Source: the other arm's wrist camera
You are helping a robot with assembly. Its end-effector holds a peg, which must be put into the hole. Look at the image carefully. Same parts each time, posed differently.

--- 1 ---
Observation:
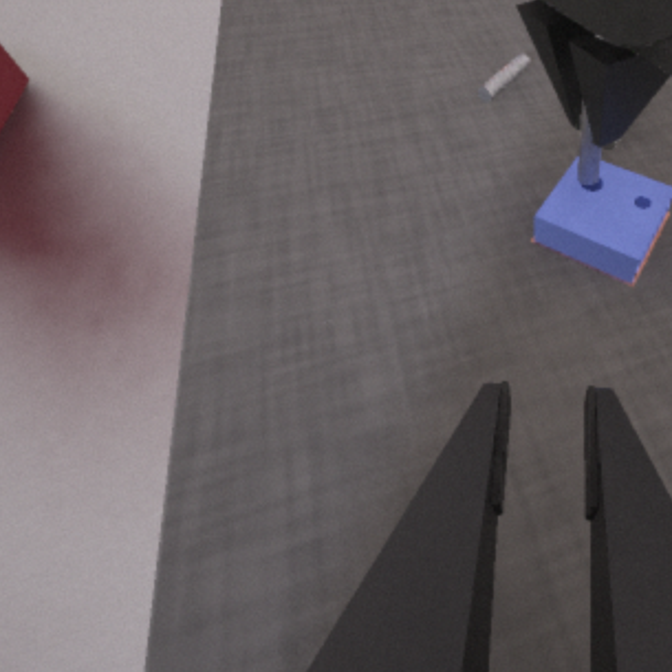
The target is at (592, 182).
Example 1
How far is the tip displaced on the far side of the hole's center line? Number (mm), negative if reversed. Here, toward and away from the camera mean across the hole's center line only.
-1.6
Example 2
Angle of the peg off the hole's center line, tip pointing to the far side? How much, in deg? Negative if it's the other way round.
-2
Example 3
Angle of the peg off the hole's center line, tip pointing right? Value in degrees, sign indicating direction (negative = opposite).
2
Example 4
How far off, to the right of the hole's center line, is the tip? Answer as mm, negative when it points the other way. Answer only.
-2.3

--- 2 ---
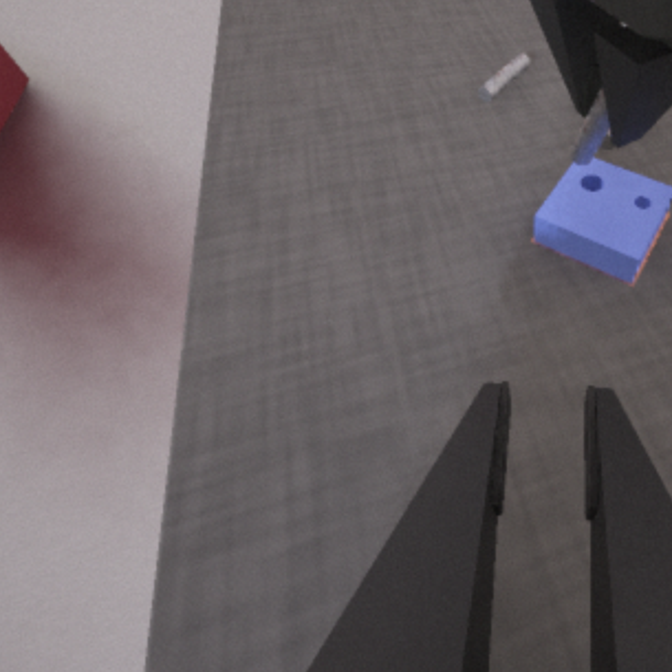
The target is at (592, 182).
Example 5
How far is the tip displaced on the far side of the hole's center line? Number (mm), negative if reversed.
-4.7
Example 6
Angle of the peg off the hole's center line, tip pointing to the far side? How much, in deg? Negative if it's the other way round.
14
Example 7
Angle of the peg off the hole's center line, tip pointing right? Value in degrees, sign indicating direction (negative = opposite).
-13
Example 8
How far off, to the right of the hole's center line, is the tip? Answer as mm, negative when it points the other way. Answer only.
-6.5

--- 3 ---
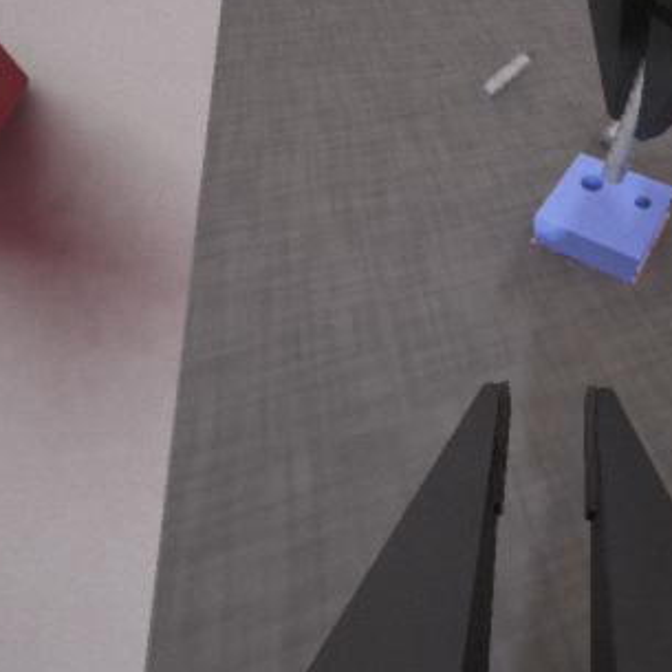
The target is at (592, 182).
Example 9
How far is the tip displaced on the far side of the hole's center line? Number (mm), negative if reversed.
-6.9
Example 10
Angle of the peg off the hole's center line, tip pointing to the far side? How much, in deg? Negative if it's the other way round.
-8
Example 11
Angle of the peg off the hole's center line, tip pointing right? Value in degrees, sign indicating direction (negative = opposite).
-8
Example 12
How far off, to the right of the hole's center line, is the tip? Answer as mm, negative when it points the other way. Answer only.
7.9

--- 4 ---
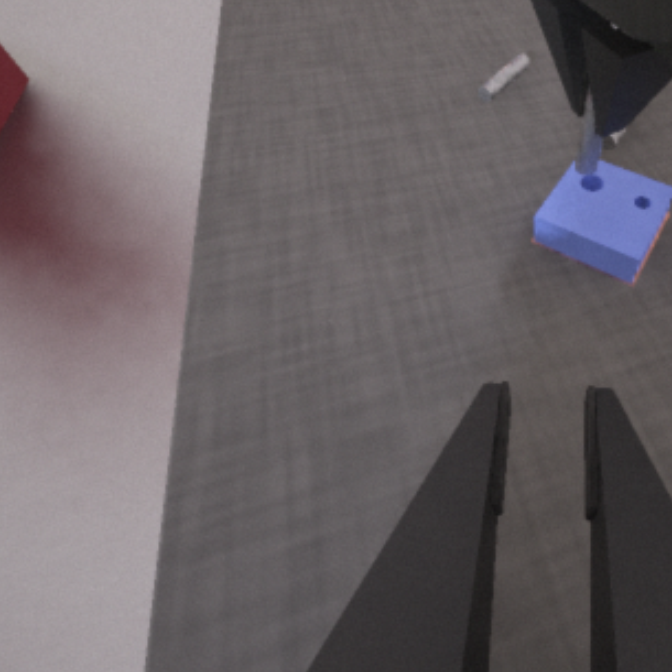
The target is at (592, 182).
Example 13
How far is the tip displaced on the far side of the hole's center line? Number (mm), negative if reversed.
-3.2
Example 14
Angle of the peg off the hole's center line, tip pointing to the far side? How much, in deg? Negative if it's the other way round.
-1
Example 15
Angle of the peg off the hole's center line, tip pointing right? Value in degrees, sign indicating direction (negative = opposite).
-2
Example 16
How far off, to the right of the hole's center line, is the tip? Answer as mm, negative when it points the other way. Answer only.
-3.8
